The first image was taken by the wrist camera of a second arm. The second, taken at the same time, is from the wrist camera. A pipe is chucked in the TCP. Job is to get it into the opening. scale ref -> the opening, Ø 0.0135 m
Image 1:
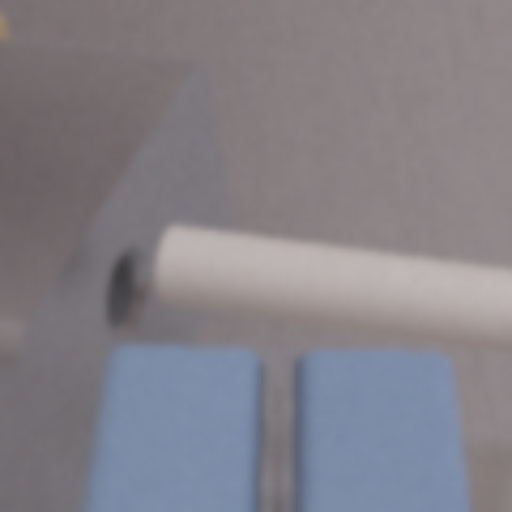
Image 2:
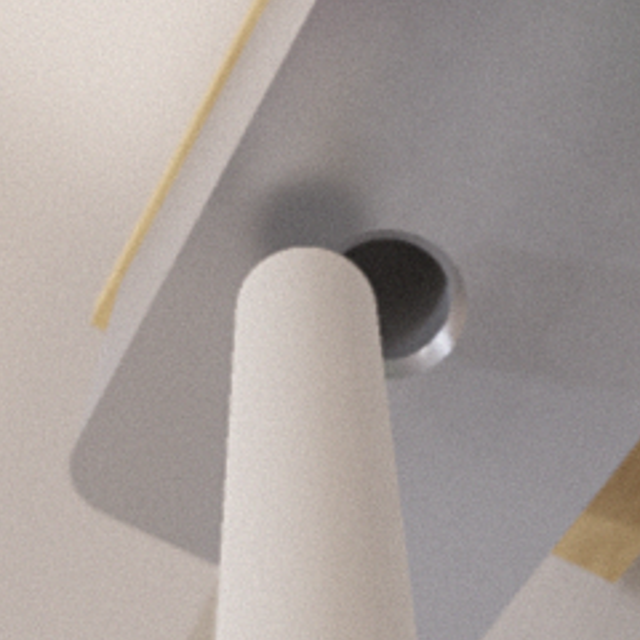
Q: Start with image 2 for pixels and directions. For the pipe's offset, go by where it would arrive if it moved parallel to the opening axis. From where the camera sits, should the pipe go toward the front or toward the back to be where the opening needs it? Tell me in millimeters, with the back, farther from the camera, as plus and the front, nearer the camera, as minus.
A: +4 mm
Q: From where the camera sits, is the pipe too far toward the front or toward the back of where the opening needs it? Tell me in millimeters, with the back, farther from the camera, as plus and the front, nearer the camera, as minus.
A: -4 mm
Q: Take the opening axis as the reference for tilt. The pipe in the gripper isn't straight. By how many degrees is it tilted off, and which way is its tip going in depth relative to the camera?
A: 2°, tip away from the camera
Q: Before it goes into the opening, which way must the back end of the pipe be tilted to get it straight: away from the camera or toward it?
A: The back end must be tilted 2° away from the camera.
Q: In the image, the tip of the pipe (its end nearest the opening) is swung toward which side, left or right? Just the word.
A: left
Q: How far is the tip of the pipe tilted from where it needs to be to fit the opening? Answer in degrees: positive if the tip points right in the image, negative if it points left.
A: -2°
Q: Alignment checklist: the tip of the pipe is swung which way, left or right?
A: left
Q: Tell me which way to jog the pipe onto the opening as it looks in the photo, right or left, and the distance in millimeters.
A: Right, 8 millimeters
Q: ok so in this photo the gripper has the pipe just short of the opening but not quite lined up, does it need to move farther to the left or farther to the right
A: farther to the right
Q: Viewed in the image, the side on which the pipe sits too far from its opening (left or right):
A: Left
